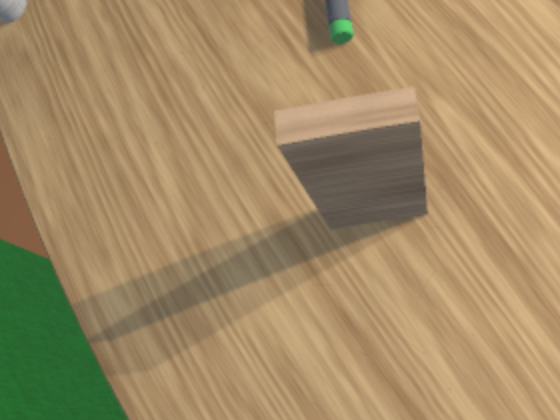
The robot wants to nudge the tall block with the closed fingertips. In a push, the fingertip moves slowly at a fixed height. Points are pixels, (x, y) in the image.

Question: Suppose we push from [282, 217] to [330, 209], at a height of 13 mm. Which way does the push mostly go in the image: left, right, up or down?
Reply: right

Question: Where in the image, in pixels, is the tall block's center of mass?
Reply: [364, 171]

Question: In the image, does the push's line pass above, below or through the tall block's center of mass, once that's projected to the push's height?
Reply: Through it

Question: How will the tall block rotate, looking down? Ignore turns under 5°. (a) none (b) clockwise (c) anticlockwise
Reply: a
